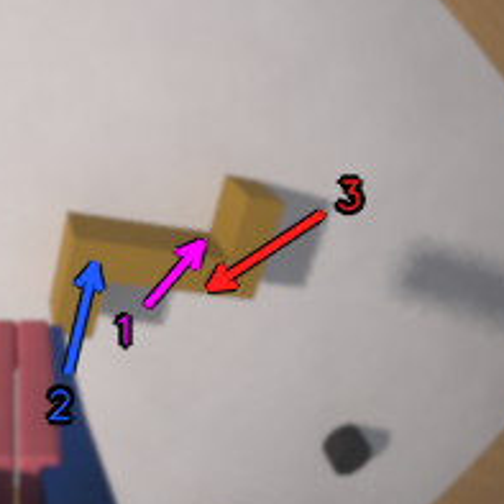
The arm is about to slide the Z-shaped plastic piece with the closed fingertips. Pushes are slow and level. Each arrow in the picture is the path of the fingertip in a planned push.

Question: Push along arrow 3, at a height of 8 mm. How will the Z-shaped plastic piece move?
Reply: It slides, and turns clockwise by about 15° (seen from above).
